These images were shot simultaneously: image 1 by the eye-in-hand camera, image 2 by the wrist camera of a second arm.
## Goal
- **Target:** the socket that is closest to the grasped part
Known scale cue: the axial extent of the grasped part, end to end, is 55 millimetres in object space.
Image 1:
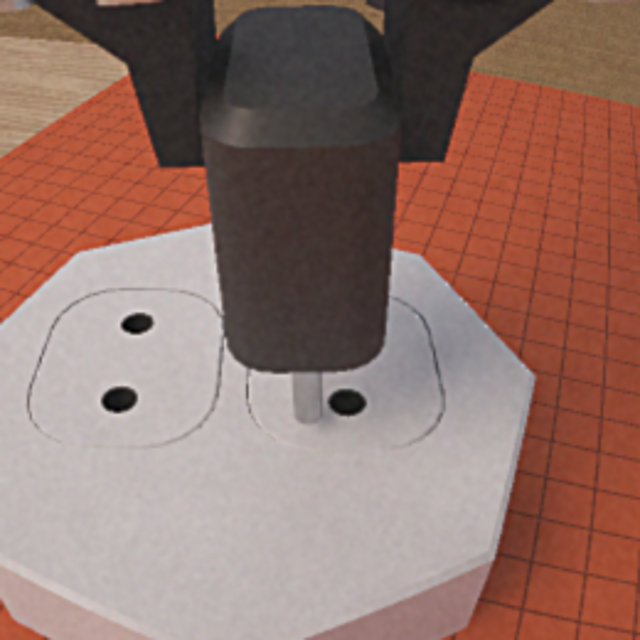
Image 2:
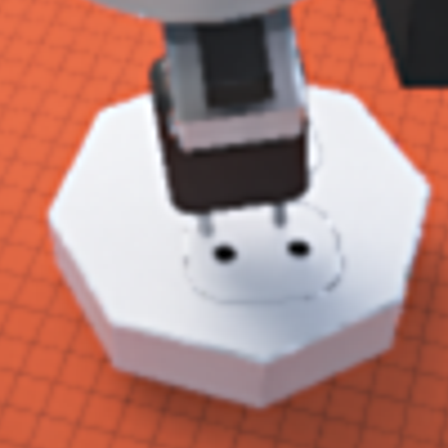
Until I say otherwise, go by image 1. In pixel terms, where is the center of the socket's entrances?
(343, 361)

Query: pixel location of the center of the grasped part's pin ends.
(306, 368)

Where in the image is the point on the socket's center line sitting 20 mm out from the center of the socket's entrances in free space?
(350, 264)

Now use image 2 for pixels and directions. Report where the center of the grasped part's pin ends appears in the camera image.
(243, 227)

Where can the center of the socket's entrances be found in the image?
(261, 251)

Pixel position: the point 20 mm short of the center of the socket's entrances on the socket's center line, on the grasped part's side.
(265, 200)

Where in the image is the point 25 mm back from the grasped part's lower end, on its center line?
(235, 159)

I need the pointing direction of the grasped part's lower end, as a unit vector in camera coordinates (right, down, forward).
[0.10, 0.62, 0.78]

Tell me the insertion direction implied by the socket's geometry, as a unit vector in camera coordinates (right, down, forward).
[0.00, 0.60, 0.80]

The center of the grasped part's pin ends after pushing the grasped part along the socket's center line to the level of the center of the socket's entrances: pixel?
(242, 232)

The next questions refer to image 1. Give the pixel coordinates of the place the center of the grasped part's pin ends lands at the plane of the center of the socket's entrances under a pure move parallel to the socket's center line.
(306, 379)

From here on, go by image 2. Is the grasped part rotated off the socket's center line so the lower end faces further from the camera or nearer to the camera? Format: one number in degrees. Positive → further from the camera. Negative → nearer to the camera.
-1.4

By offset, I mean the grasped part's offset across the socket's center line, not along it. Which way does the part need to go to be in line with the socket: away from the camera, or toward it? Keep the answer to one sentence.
It needs to go toward the camera.

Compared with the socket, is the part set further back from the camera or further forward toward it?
Further back

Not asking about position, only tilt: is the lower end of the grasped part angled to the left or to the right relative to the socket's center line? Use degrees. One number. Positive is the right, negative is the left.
5.6

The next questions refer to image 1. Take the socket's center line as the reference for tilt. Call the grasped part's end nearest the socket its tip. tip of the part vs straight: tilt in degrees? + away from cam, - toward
+5.5°
